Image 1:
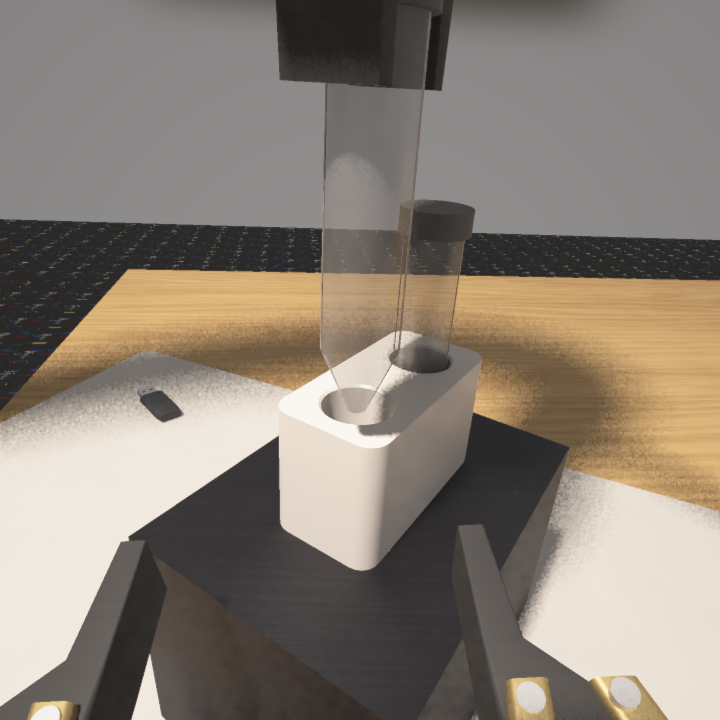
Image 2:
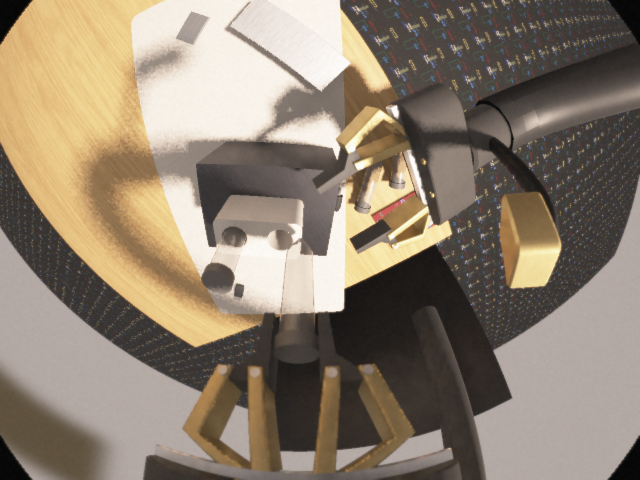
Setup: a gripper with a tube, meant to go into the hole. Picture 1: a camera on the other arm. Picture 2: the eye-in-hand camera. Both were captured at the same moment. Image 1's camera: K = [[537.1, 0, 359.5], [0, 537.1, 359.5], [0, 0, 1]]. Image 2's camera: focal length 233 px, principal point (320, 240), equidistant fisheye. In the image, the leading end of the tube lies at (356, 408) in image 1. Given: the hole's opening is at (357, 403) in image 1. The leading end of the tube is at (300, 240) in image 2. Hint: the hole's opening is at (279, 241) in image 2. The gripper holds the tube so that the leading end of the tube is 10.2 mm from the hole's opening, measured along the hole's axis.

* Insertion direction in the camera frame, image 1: [-0.05, 0.89, 0.45]
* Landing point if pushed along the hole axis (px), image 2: (300, 232)
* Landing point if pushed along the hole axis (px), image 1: (354, 441)
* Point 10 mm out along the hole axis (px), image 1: (359, 373)
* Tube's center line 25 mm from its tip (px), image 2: (299, 262)
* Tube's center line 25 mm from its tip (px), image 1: (361, 316)
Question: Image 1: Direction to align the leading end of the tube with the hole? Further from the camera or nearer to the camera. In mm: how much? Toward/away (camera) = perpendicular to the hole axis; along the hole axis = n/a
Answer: 19.4 mm further
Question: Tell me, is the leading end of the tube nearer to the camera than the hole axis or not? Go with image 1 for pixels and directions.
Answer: Yes
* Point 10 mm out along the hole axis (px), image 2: (278, 248)
